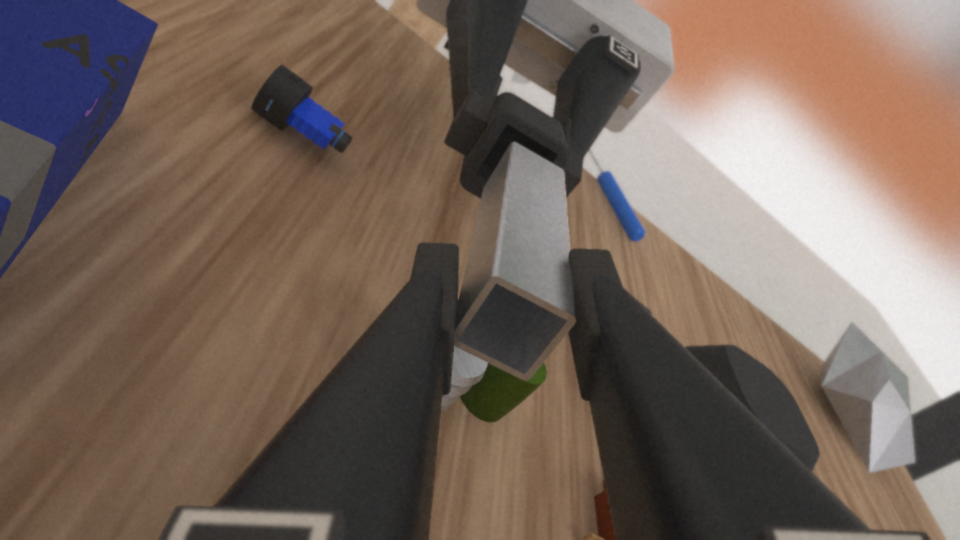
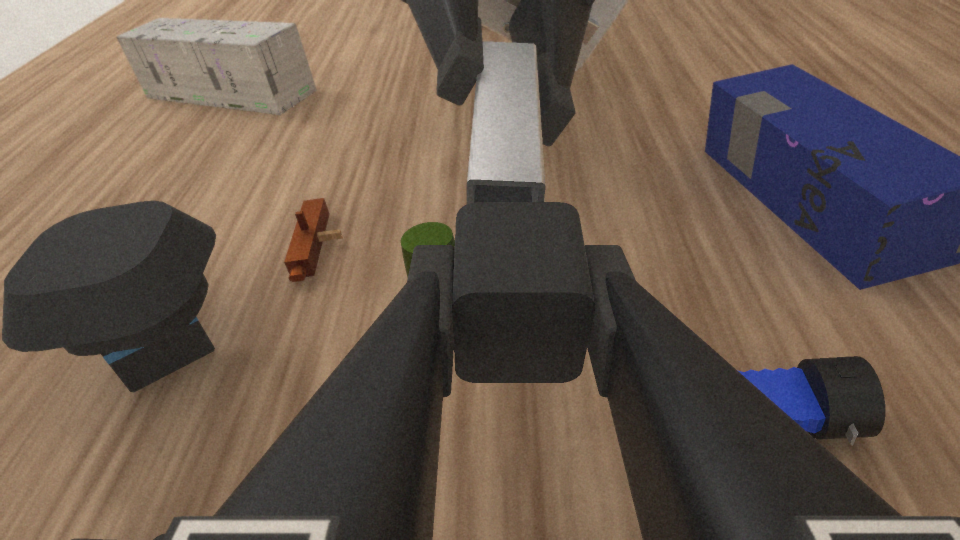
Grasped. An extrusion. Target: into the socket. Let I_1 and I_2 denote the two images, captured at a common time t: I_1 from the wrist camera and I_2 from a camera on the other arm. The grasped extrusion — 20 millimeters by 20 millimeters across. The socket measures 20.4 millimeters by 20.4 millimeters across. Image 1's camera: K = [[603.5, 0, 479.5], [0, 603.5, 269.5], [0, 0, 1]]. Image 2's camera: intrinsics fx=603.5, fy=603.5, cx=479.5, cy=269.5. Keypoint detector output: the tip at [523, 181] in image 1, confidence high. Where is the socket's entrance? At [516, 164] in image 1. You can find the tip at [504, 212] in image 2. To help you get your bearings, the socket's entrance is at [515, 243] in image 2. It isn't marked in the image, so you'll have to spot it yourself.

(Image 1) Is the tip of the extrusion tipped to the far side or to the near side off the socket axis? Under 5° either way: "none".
none

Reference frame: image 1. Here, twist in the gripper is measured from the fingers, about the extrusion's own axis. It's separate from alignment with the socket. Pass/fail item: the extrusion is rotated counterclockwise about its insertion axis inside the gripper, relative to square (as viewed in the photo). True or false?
False

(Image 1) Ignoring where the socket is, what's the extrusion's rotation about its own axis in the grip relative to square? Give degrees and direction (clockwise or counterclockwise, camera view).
27° clockwise

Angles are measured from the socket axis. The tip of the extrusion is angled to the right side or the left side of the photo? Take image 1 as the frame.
It is angled to the right side.

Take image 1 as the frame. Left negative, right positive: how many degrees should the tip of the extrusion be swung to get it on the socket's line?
-3°

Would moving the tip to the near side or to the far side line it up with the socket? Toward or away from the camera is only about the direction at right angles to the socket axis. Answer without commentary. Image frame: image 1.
Near side

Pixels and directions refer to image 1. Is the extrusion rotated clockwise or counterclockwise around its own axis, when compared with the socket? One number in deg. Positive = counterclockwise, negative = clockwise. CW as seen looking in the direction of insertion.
2

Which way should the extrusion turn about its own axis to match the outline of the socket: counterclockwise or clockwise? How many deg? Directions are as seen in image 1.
Clockwise, 2°
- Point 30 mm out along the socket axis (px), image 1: [517, 198]
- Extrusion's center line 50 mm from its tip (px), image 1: [517, 254]
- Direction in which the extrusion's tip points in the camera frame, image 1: [0.09, -0.50, 0.86]
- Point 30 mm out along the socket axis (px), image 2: [511, 171]
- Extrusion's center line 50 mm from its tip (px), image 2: [505, 115]
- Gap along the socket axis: 12 mm
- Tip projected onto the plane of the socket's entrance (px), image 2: [505, 244]
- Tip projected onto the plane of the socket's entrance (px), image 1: [522, 168]
